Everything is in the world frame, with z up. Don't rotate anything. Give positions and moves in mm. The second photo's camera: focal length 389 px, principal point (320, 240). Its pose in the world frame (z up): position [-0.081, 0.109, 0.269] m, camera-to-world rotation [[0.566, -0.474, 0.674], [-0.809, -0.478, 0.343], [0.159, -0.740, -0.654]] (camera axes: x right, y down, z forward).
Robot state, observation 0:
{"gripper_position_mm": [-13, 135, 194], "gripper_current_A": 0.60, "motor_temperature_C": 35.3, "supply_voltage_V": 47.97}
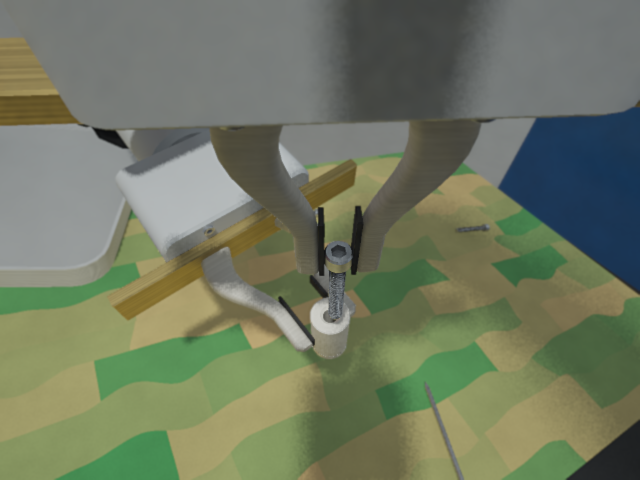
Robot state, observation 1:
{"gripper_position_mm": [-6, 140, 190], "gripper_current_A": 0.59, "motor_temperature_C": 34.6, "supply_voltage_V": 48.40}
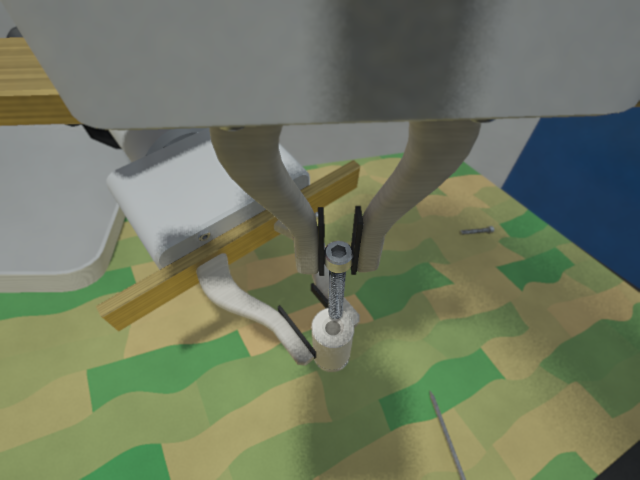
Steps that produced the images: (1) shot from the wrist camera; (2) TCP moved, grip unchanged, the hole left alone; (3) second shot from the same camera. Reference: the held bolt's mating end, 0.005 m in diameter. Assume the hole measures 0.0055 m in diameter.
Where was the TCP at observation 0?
[-13, 135, 194]
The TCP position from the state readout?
[-6, 140, 190]
